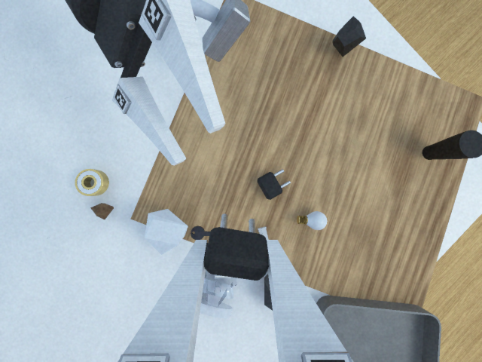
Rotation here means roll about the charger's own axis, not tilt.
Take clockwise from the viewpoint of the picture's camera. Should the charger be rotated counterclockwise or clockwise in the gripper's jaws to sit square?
counterclockwise
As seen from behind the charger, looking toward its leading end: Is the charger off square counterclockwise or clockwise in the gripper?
clockwise
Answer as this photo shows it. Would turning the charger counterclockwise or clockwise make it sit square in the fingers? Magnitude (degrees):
12° counterclockwise
